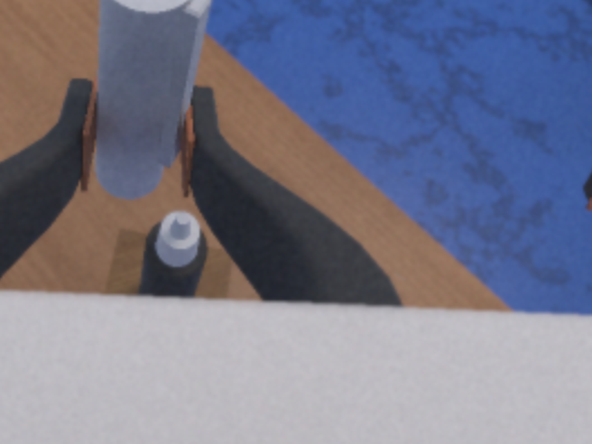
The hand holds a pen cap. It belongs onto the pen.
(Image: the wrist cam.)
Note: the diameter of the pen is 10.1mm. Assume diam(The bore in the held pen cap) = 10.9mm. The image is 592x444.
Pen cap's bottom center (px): (129, 168)
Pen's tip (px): (183, 218)
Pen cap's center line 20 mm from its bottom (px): (134, 115)
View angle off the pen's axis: 25 deg
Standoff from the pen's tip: 22 mm
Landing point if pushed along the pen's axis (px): (125, 214)
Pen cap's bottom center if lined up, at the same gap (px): (192, 173)
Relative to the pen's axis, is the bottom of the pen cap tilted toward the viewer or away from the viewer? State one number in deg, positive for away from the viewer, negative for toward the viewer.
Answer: 0
